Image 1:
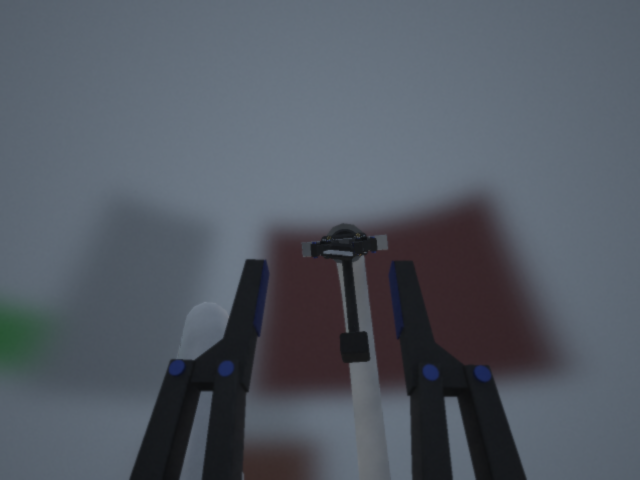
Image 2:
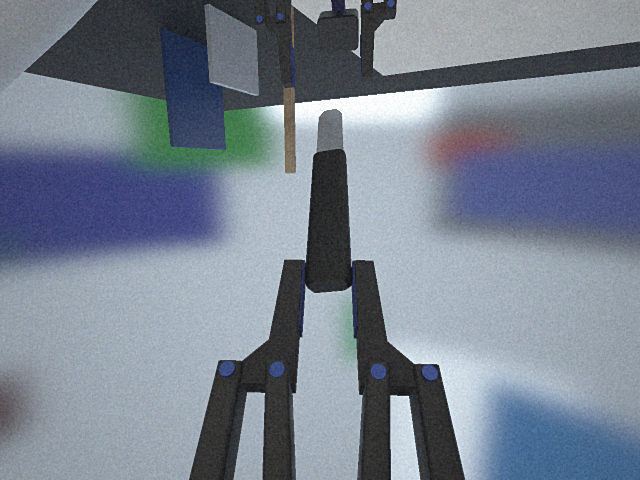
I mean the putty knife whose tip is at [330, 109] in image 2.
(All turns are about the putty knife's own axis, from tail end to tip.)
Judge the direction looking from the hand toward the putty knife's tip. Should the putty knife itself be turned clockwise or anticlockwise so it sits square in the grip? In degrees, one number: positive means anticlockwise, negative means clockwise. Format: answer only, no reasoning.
-10

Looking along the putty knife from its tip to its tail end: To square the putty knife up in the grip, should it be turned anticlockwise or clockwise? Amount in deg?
Anticlockwise, 10°

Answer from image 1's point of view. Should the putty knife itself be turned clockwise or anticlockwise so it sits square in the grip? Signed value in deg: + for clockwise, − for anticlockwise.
-10

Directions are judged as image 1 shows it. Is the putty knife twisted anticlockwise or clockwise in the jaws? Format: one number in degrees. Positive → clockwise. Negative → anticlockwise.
+10
